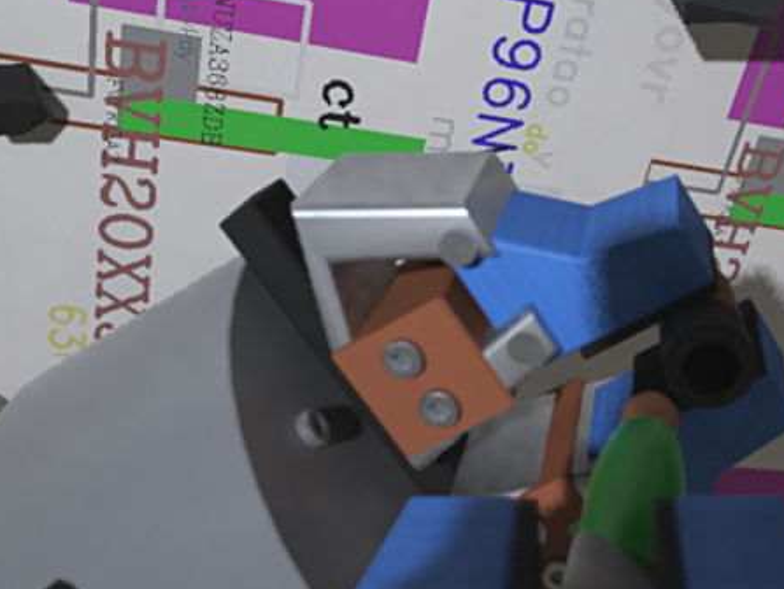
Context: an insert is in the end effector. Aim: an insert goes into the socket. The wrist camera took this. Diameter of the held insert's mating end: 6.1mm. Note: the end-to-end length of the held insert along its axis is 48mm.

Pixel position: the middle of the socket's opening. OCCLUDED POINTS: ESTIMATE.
[711, 368]
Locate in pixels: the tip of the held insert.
[652, 410]
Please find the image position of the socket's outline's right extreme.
[740, 363]
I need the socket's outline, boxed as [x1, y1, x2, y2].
[681, 341, 740, 395]
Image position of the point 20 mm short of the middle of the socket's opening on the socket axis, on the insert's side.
[732, 454]
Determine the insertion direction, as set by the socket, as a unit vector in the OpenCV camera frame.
[0.01, -0.34, 0.94]
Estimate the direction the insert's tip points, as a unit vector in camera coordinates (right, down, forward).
[0.16, -0.43, 0.89]
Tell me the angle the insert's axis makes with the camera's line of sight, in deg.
33°
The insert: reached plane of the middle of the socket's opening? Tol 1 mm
no
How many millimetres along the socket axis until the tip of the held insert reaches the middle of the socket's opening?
9.9 mm
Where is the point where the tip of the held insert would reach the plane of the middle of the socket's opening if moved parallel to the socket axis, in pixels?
[647, 371]
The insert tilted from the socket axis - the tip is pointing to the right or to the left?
right
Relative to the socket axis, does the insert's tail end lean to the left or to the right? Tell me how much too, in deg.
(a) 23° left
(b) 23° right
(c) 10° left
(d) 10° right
c
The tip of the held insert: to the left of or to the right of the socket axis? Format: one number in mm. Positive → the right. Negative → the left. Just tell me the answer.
-7.4
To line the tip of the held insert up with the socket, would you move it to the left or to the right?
right
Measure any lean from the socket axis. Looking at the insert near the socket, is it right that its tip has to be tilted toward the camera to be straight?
No
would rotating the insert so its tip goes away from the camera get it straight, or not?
yes
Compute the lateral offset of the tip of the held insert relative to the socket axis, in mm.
7.5 mm
